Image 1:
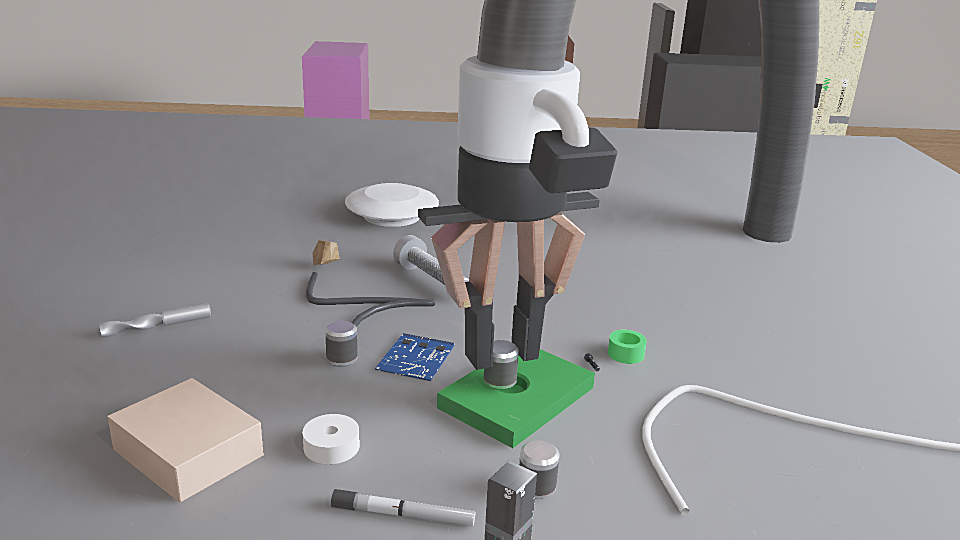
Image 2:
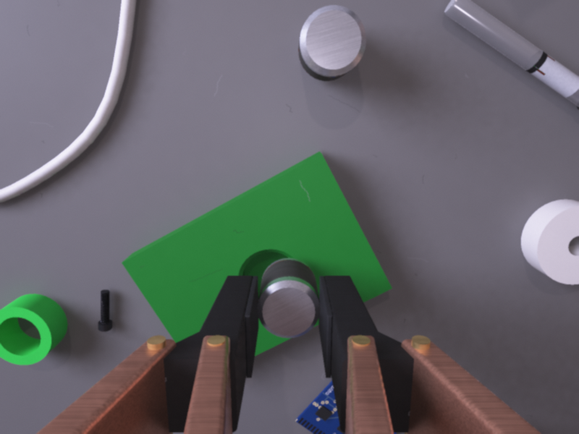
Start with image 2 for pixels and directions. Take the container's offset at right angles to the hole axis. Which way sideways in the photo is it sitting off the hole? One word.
right
